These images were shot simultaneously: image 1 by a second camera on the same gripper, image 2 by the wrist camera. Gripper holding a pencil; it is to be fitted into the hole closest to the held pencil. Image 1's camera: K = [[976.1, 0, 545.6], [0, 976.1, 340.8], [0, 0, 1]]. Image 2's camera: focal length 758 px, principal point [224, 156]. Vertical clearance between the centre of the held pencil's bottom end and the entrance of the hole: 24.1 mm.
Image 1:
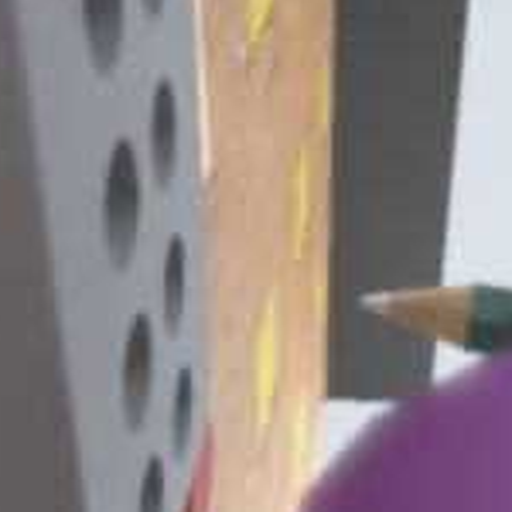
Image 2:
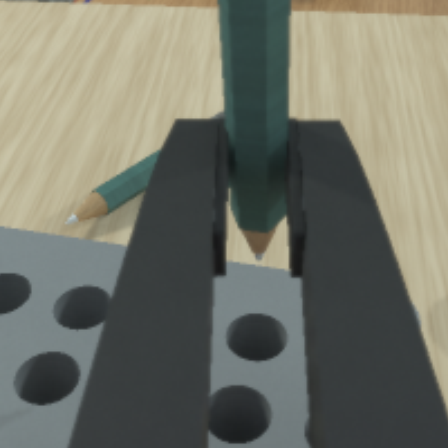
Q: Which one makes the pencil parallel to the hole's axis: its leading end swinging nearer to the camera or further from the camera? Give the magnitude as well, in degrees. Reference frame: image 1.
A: 9° nearer
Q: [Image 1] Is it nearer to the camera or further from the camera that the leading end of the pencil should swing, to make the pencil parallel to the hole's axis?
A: nearer
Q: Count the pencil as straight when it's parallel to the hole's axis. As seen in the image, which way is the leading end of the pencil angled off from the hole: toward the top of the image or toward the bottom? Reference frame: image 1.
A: top
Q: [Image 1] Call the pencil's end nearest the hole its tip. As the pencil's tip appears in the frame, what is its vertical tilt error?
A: Tip tilted up
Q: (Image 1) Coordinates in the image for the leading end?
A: [361, 301]
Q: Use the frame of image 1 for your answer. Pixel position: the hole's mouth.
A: [174, 285]
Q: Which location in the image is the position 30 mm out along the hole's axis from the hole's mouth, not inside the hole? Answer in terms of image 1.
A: [406, 299]
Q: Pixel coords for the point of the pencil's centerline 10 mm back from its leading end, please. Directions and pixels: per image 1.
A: [435, 312]
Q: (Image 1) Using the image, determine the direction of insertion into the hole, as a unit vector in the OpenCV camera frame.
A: [-0.98, -0.05, -0.18]
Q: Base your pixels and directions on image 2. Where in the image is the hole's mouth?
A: [256, 336]
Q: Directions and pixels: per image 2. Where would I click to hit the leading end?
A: [259, 259]
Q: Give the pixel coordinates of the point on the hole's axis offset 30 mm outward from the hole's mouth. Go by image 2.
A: [259, 234]
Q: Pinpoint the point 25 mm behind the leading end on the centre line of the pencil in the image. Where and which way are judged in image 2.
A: [257, 175]
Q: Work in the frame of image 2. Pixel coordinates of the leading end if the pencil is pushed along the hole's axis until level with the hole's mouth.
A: [256, 339]
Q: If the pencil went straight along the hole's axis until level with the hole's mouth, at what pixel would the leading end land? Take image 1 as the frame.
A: [173, 289]
